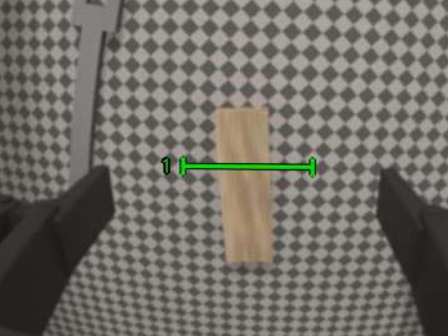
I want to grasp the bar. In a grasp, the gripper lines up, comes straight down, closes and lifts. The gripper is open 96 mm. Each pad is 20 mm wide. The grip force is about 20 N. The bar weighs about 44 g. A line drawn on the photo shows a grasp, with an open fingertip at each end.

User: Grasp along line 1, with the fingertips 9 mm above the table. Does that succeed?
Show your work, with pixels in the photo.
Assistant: Open fingertips: (183, 166) and (312, 167)
Way in: clear.
The fingers overlap it by 7 mm from their tips.
Width at the pads: 36 mm
Once gripped, the pads press on it head-on.
Weight: about 44 g
Center of mass: (245, 189), 19 mm horizontally from the middle of where it's gripped
The pads can hold that.
Answer: Yes.
